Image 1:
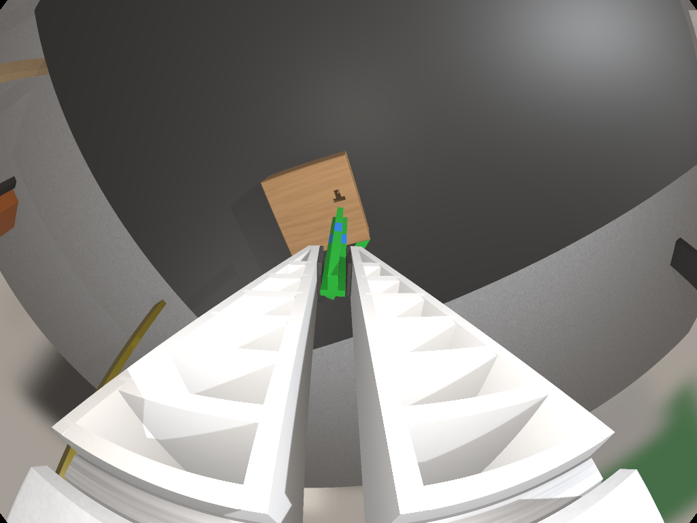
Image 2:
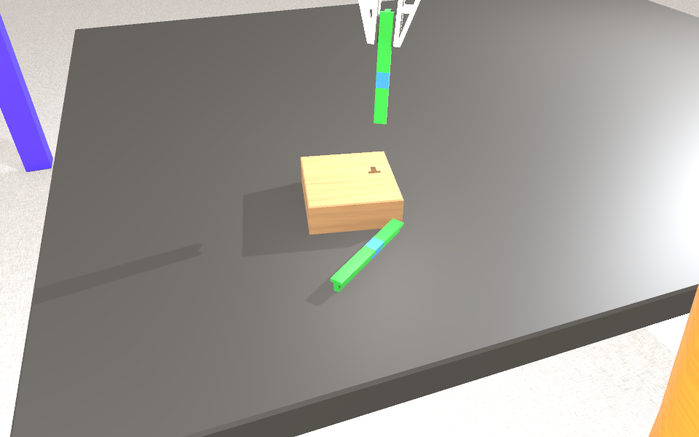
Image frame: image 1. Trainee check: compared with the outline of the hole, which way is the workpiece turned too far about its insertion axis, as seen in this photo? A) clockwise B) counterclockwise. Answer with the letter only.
A
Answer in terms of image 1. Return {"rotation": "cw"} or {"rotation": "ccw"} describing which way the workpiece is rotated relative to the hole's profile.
{"rotation": "cw"}
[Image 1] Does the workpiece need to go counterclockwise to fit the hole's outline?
Yes
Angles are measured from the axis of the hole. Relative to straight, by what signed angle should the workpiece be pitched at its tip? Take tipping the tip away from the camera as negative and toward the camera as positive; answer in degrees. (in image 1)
+2.4°
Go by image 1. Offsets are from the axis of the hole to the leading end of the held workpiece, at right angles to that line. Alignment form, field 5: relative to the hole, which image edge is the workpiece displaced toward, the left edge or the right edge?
Right edge
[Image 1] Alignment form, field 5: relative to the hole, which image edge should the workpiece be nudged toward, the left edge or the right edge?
Left edge
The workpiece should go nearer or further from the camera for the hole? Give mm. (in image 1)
Further, 1.6 mm.
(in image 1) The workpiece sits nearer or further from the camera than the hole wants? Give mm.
Nearer, 1.6 mm.
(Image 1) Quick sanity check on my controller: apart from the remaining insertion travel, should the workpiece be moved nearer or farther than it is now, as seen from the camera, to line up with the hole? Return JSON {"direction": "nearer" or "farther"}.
{"direction": "farther"}
